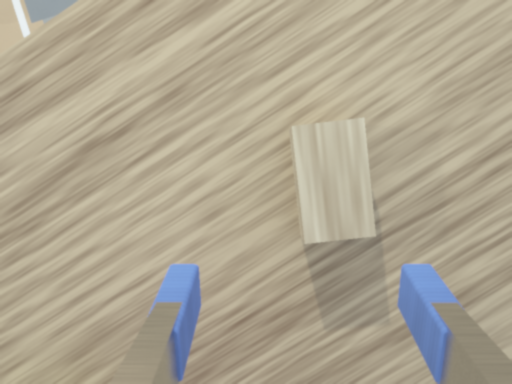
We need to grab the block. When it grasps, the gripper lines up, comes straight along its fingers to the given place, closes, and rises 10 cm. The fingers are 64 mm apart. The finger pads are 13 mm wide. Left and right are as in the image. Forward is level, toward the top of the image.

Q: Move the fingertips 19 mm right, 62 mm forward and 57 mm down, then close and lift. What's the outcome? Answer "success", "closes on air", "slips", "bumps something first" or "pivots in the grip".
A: success
